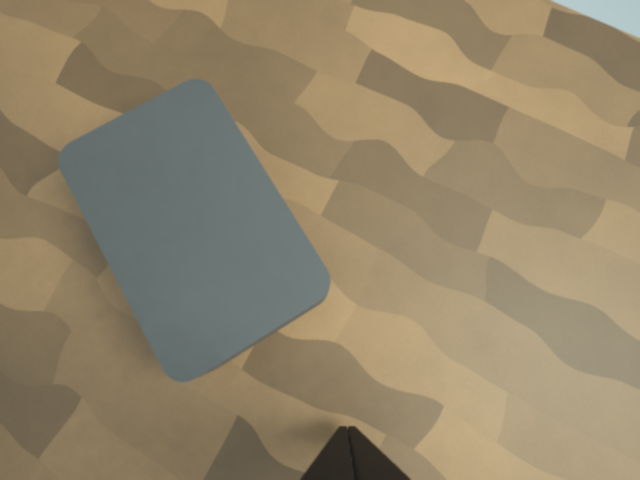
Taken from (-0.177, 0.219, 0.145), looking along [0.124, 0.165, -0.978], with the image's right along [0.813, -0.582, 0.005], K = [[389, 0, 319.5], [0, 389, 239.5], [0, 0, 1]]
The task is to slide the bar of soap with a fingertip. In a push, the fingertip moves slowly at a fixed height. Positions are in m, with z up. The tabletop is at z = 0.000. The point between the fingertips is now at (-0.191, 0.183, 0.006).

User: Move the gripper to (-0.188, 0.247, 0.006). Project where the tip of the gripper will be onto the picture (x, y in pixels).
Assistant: (246, 275)

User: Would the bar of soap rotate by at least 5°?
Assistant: No

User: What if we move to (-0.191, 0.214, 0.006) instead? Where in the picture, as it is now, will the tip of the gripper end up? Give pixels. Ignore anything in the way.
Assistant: (293, 360)
